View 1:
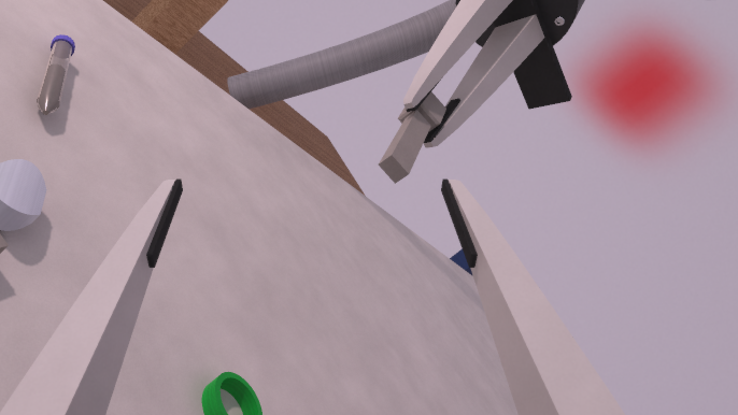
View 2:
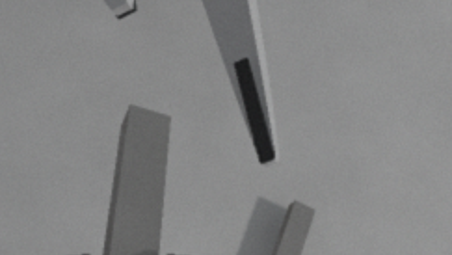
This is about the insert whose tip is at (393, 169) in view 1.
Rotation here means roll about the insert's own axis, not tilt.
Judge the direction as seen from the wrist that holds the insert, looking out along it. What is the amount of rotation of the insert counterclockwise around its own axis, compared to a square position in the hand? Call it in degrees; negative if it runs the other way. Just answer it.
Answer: -17
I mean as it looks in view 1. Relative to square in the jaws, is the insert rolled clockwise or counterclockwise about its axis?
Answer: Counterclockwise
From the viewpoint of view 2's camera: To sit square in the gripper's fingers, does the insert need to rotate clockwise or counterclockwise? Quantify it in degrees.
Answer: Counterclockwise, 17°
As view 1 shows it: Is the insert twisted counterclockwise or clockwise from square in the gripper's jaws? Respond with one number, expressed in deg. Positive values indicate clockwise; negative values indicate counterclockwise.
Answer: -17
